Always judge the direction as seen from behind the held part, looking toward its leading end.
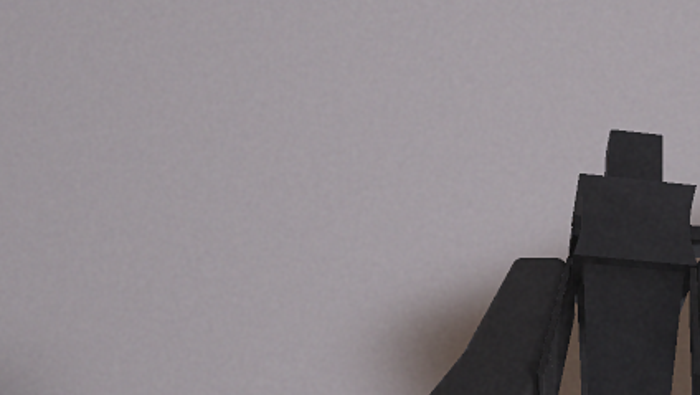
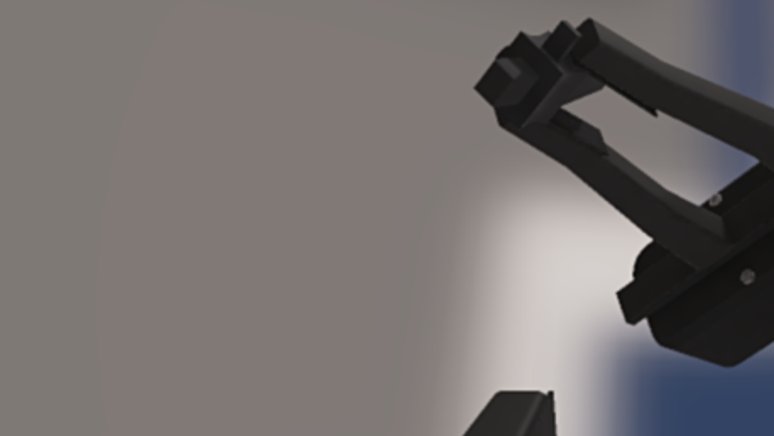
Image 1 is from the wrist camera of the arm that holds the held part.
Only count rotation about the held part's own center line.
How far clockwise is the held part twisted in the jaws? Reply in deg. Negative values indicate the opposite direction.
10
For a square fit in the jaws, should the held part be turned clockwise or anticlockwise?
anticlockwise
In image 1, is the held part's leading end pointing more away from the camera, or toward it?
away
